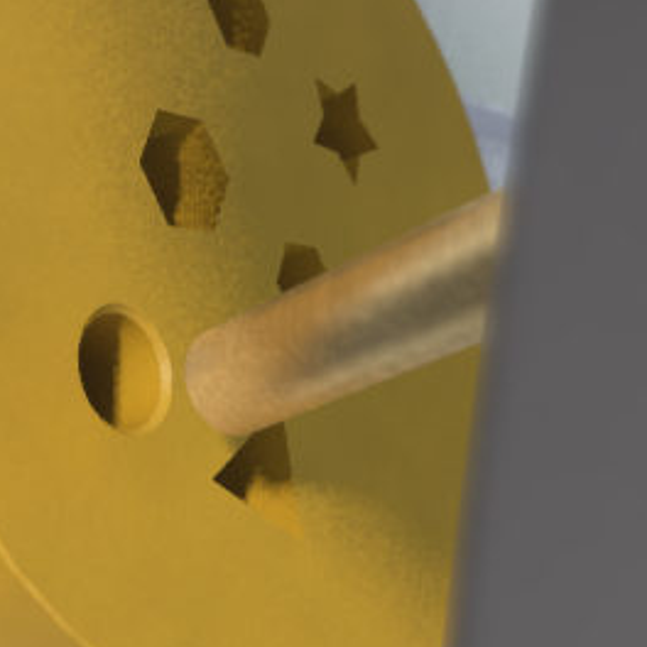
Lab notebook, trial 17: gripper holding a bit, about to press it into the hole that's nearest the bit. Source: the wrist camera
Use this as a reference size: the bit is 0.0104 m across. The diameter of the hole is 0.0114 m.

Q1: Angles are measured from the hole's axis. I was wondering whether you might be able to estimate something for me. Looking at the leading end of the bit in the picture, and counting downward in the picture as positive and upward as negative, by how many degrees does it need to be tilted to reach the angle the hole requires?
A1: -7°

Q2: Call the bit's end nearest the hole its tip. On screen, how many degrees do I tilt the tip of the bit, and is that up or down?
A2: 7°, up

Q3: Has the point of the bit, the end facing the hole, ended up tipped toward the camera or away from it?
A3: Away from it

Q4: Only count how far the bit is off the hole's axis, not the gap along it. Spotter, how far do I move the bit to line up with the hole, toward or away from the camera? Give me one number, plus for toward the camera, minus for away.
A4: +3.8 mm

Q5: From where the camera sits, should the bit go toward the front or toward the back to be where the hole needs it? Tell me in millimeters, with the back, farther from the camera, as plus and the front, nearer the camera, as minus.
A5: -3.8 mm

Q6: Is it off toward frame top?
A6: No
